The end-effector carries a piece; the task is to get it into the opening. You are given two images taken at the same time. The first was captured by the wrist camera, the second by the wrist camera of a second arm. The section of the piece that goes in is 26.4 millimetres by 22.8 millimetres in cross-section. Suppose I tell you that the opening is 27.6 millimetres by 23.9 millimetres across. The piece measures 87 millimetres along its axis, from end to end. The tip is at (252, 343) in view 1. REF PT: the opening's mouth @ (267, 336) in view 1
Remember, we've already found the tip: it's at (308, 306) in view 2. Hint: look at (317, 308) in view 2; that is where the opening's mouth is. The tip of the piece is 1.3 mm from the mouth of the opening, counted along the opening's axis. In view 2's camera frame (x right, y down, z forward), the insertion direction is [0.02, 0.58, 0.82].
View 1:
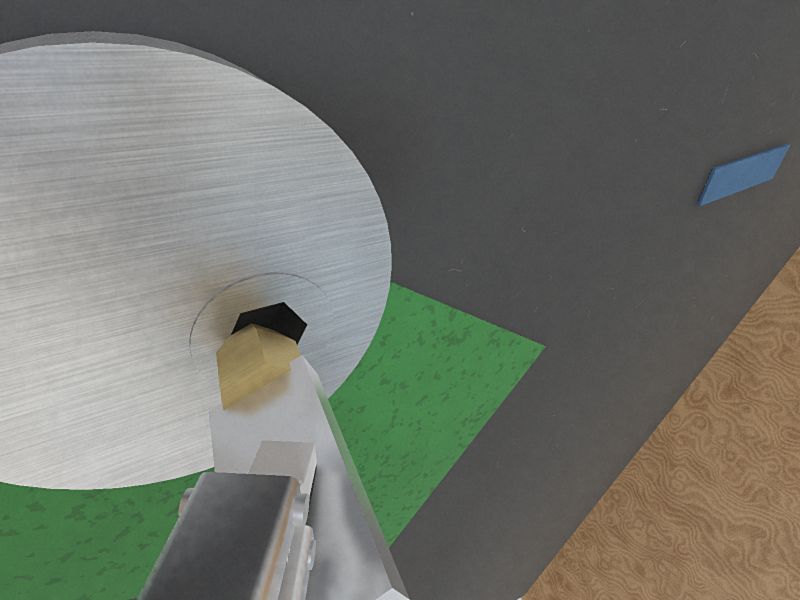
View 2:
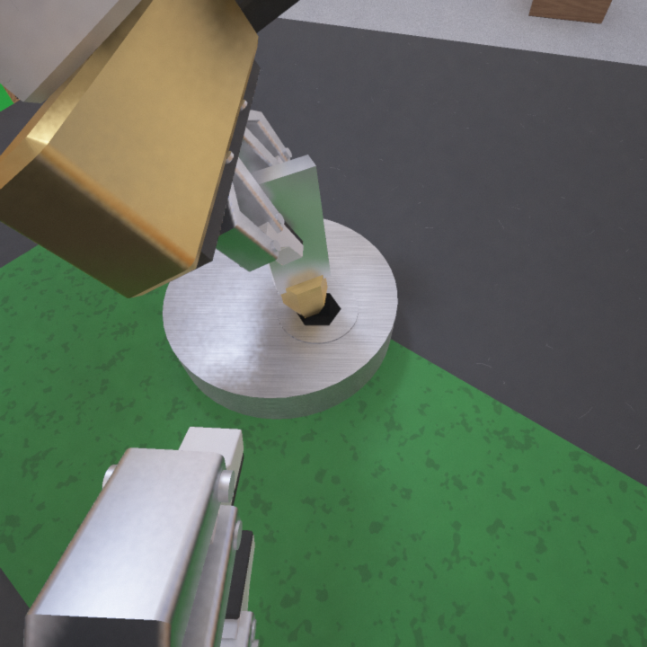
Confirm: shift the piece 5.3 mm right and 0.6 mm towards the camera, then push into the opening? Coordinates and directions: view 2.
No. Tilt the piece's tail end 5 degrees right, pivoting on its tip. Turn it 23 degrees clockwise, as seen from its tail end. Then make that move, and slide it straight in.
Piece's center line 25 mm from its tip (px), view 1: (266, 396)
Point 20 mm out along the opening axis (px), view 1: (286, 374)
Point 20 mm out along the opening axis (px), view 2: (316, 286)
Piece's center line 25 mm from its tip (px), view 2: (301, 277)
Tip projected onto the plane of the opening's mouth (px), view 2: (308, 308)
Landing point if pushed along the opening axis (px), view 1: (251, 340)
